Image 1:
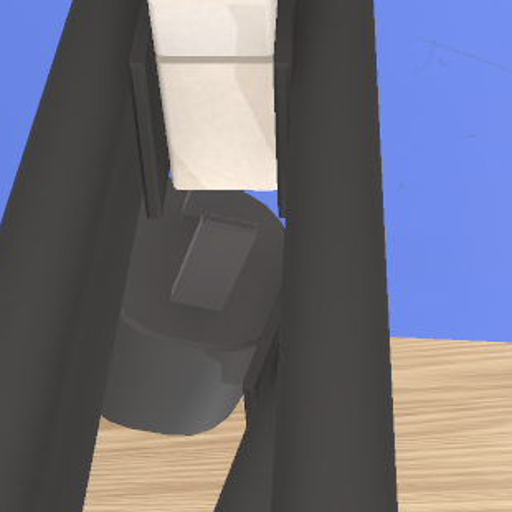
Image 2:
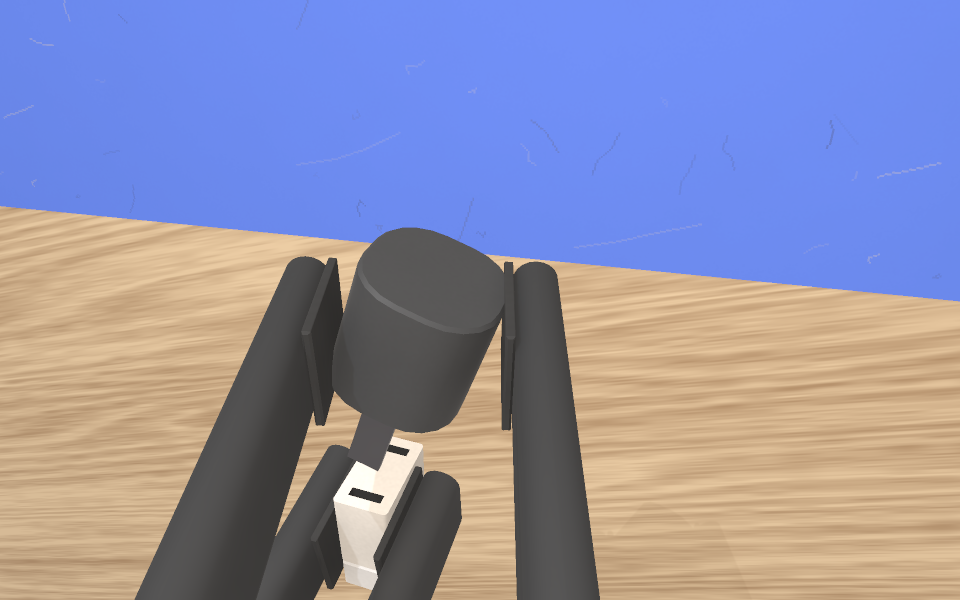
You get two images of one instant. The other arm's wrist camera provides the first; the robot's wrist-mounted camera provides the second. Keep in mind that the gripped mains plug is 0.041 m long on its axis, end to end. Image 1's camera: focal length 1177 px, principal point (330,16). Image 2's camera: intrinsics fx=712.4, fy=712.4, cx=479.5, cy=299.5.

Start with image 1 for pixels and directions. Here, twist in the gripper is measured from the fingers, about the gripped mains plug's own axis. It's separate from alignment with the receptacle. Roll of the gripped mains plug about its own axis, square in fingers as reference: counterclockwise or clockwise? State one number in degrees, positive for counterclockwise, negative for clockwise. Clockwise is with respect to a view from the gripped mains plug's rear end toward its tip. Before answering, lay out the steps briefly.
Across its tip, its midline runs from (209,170) to (262,182)
Square in the fingers, that would run from (210,164) to (260,188)
So it's rolled about 17° clockwise
Final answer: -17
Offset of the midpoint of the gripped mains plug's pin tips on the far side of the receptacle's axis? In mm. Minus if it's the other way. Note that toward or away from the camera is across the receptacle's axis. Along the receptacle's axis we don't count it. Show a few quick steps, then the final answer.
Image 1: tip at (235,176), receptacle at (232,121)
Image 2: tip at (377,439), receptacle at (380,471)
Let g be the gap along the axis, d the offset away from image 1's camera, and s the offset to the right in image 1
s ≈ -0.2 mm
In image 1 it looks 6.2 mm out along the axis: 0.68 g - 0.73 d = 6.2
In image 2 it looks 6.0 mm out along the axis: 0.67 g + 0.6 d + 0.43 s = 6.0
Solving: g = 9.1 mm, d = 0.0 mm
Final answer: 0.0
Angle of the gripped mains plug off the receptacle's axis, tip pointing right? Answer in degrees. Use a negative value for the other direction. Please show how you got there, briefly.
Tip at (235,176)
30 mm back along its center line: (178,310)
If it were straight, that would be at (248,325)
The difference has a component of 67.9 px left
At about 7.66 px/mm, that's 67.9 / 7.66 = 8.9 mm
Its rear end leans asin(8.9 / 30) = 17° that way, so its tip points right
Final answer: 17
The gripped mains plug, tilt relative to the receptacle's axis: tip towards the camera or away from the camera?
towards
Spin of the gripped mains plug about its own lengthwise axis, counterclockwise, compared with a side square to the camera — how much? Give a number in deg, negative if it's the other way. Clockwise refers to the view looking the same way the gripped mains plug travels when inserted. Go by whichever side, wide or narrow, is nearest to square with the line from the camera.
-14
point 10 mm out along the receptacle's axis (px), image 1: (237,181)
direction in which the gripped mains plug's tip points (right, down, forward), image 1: [0.30, -0.68, -0.67]
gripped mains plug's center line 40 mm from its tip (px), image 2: (436,279)
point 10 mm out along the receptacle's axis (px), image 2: (376,435)
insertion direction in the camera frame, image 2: [-0.02, 0.82, 0.57]
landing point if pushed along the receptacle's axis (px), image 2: (380,471)
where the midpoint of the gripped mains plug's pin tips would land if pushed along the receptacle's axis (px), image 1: (231,122)
